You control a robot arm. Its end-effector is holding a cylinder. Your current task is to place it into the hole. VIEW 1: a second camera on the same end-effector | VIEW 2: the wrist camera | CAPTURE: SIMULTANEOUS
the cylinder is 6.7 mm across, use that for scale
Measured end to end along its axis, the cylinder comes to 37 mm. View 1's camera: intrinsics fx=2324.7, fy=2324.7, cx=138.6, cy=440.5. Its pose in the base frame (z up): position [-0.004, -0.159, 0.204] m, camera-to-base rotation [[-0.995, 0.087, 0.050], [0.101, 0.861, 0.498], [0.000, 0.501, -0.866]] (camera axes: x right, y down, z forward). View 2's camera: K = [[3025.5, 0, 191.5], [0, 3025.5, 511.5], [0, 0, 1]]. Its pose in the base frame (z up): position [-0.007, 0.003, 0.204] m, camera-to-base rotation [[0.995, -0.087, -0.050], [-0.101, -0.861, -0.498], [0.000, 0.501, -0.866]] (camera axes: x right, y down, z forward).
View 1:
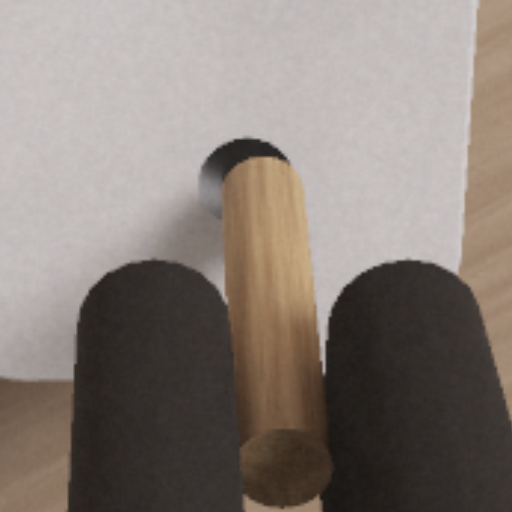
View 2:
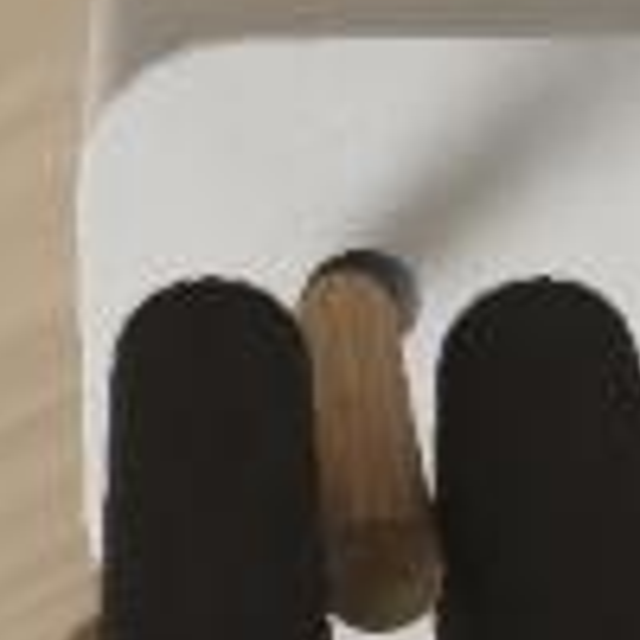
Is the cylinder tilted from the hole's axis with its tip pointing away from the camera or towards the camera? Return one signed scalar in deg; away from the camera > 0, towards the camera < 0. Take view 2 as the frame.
5.5
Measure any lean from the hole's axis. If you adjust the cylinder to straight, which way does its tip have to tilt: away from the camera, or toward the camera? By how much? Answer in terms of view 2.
Toward the camera, 5.5 degrees
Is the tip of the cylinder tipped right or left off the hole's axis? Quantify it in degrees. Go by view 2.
1.0° left
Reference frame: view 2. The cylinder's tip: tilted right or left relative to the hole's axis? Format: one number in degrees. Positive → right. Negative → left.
-1.0
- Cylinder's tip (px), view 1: (262, 193)
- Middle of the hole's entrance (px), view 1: (246, 182)
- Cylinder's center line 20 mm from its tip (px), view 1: (272, 329)
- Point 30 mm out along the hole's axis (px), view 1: (263, 356)
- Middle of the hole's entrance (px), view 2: (360, 304)
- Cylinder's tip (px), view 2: (342, 321)
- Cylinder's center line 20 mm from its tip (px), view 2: (361, 446)
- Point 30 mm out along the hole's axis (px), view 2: (386, 545)
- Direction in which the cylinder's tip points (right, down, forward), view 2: [-0.01, -0.41, 0.91]
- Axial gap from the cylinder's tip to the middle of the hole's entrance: 2 mm
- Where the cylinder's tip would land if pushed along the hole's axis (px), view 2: (341, 305)
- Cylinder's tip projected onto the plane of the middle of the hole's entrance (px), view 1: (261, 182)
